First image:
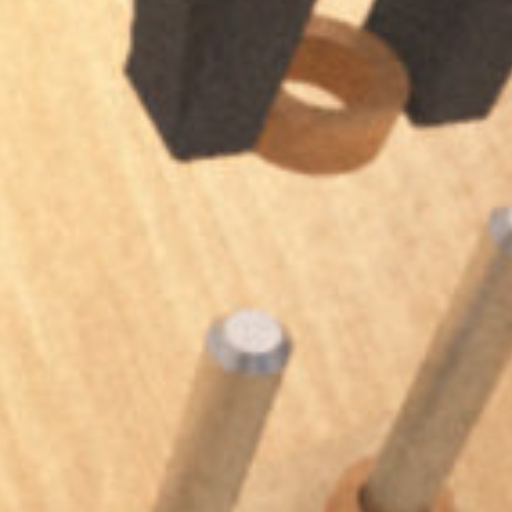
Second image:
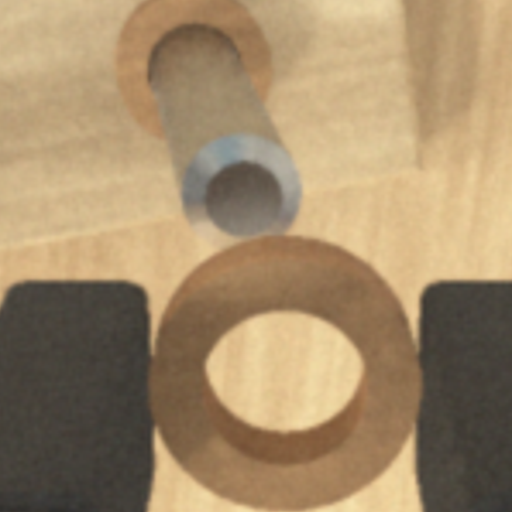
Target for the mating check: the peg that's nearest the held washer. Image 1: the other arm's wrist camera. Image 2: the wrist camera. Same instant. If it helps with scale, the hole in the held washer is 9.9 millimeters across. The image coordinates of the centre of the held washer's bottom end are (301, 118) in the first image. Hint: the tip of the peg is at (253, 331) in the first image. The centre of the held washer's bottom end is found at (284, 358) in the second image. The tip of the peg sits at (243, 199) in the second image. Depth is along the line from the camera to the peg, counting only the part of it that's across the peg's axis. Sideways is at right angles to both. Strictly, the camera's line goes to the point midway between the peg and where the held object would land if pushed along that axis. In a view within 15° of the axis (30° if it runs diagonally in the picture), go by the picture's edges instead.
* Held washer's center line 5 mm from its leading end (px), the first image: (321, 74)
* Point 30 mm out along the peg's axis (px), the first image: (327, 110)
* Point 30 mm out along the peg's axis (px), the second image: (292, 328)
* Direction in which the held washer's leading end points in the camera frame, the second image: [-0.02, -0.40, 0.91]
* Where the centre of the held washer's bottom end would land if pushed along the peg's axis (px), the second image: (244, 242)
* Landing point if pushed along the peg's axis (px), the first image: (240, 308)

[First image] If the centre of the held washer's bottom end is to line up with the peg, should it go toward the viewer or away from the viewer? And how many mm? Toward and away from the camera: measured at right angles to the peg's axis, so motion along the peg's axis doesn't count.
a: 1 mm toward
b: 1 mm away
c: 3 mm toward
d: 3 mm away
c

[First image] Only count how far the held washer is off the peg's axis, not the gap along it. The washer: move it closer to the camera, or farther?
Closer

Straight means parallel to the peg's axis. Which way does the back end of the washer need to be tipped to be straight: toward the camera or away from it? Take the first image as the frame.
The back end needs to be tipped toward the camera.
